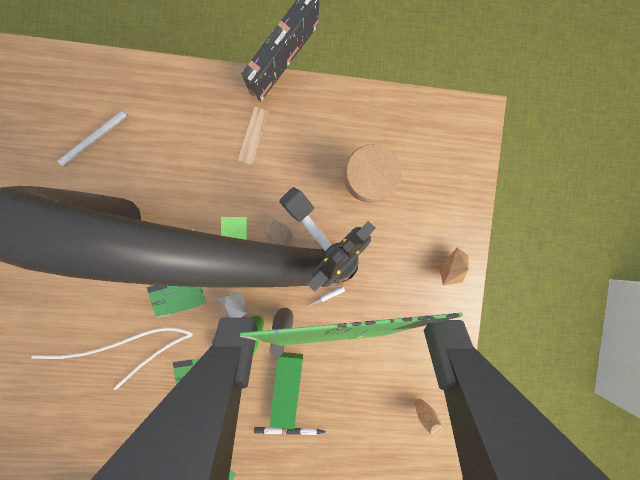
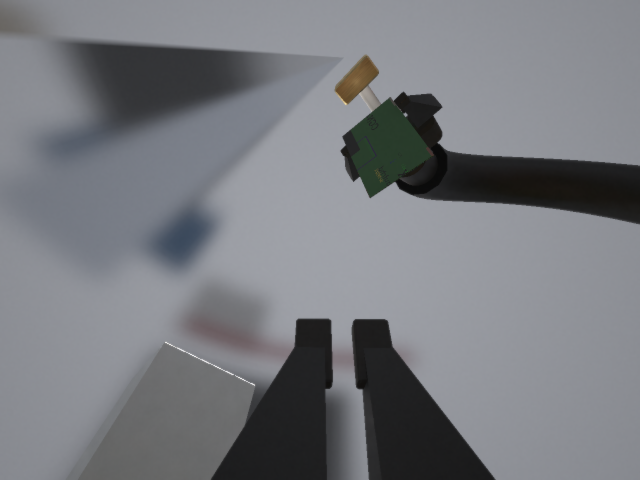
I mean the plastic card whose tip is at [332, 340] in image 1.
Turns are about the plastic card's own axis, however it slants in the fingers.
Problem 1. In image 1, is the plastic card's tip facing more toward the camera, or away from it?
away
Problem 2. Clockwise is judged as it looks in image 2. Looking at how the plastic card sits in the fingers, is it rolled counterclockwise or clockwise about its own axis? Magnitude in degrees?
clockwise, 5.6°
